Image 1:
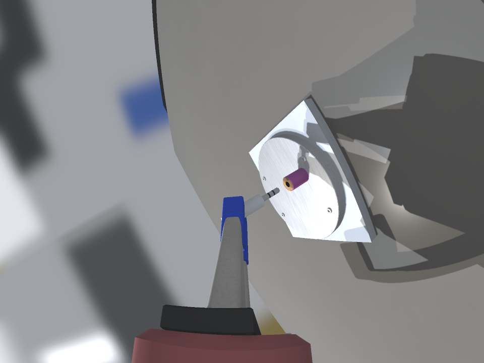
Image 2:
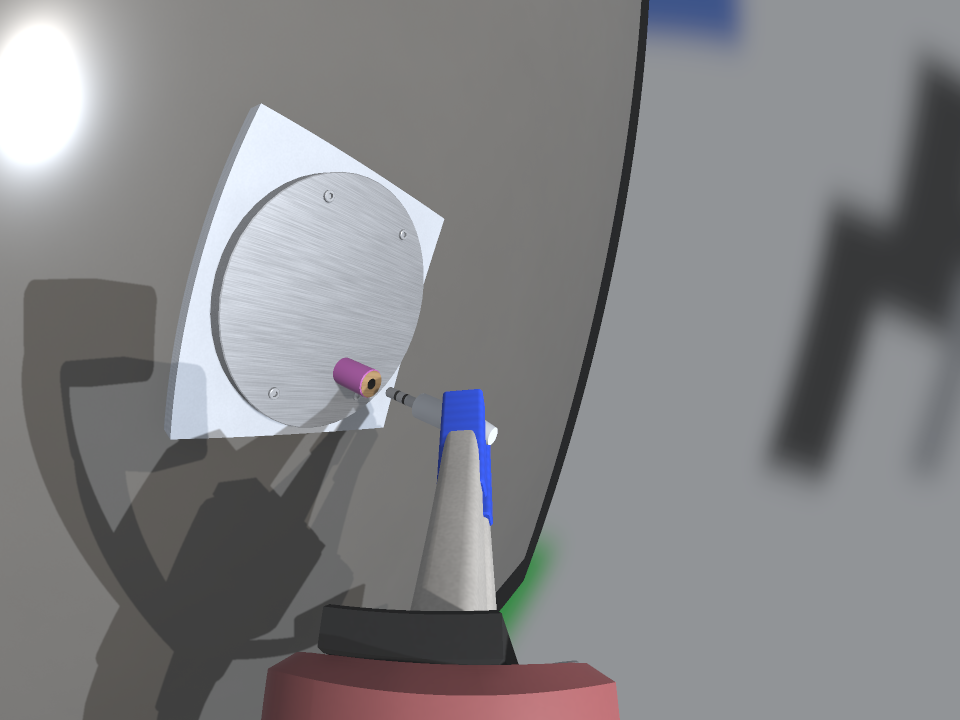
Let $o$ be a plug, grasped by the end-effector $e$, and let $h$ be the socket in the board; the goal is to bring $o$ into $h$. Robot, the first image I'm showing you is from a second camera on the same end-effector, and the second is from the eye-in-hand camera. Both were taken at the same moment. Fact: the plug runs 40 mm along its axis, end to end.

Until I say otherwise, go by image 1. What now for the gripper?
It's lined up and straight, so slide it straight in.
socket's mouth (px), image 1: (287, 184)
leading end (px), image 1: (278, 189)
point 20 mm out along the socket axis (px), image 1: (263, 198)
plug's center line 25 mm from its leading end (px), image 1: (245, 209)
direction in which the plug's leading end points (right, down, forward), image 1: [0.83, -0.44, 0.35]
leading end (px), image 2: (388, 391)
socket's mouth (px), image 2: (371, 384)
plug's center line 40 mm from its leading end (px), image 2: (492, 436)
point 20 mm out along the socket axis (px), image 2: (415, 404)
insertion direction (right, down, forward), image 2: [-0.84, -0.28, 0.46]
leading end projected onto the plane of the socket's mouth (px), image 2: (371, 383)
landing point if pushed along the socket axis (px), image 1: (287, 184)
